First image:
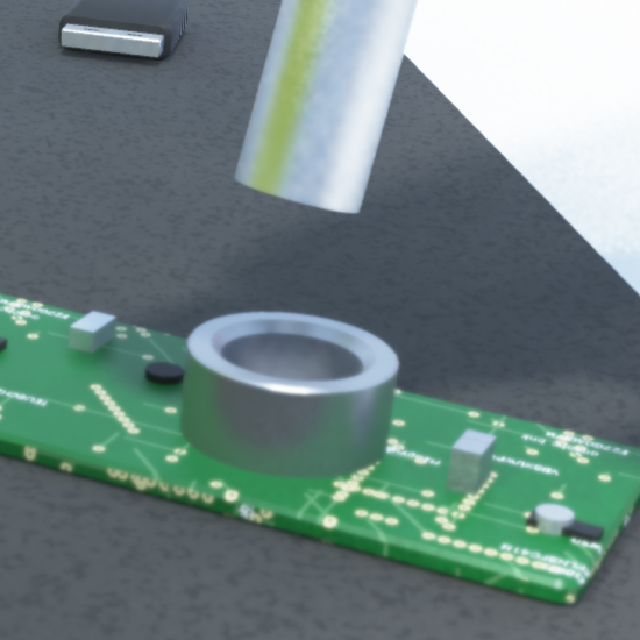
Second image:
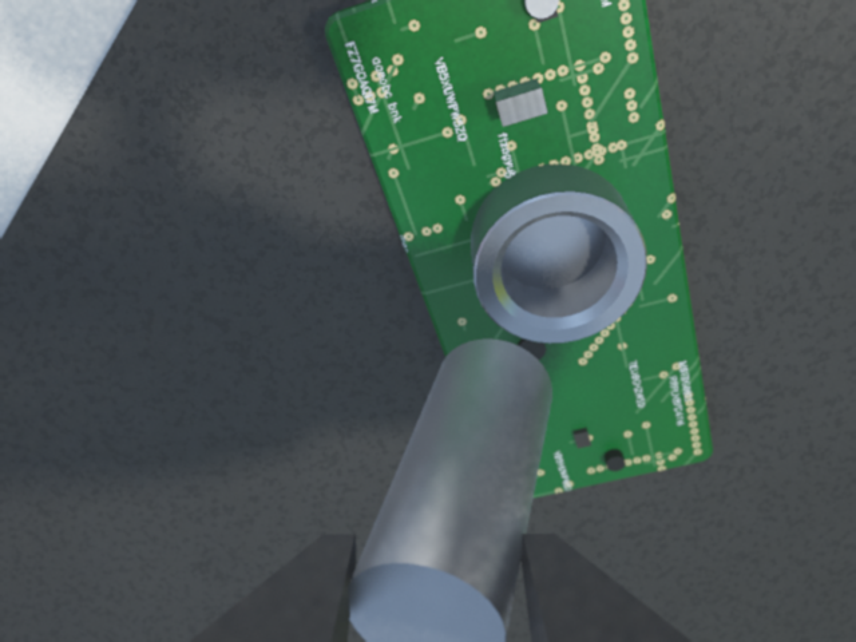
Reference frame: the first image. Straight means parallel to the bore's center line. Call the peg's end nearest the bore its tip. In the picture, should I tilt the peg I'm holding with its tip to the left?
No
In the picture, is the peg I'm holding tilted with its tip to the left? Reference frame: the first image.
Yes
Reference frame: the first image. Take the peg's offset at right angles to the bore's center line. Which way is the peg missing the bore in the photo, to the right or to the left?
It's missing it to the left.
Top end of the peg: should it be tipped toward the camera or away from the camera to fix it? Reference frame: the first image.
toward
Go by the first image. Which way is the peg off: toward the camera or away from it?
Away from the camera, 17.9 mm.
